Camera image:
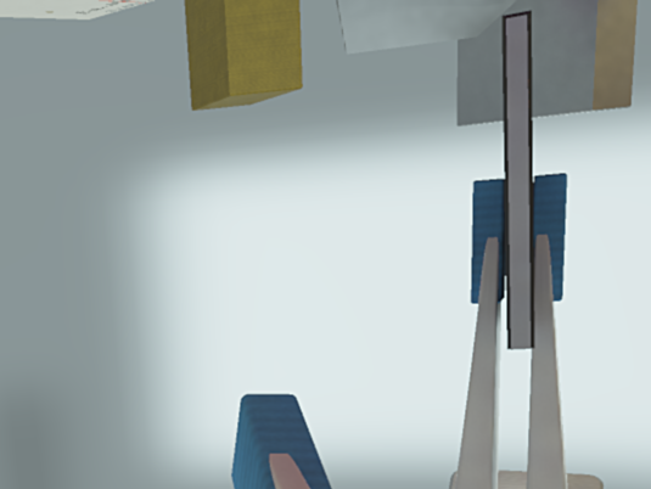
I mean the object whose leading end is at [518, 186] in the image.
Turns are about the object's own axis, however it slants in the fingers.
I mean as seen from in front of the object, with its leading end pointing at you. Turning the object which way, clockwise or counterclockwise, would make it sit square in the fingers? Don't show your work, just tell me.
Clockwise

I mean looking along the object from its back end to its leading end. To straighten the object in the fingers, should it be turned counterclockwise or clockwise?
Counterclockwise
